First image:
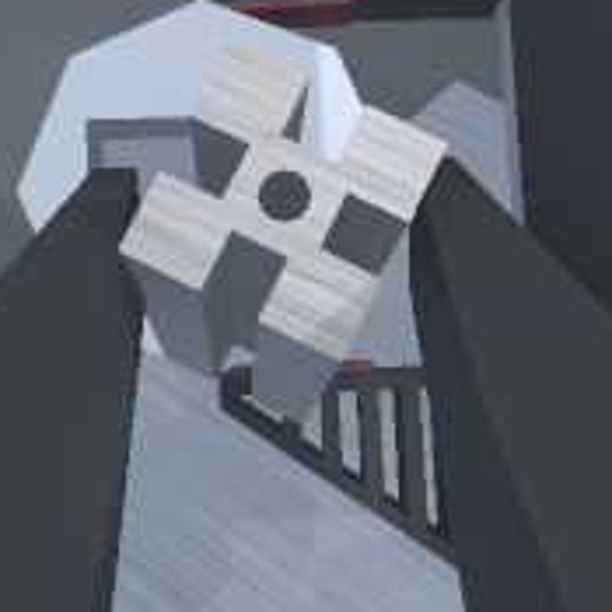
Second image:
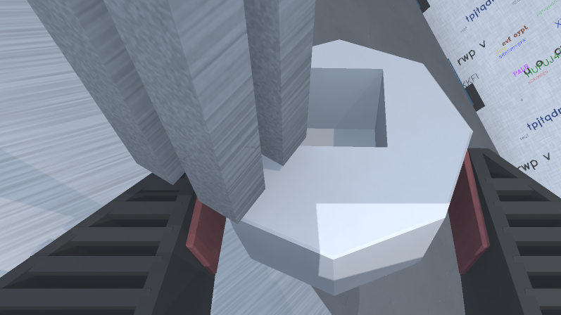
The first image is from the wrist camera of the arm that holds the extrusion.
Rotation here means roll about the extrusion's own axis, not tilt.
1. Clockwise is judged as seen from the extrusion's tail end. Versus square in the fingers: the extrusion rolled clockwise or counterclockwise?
clockwise
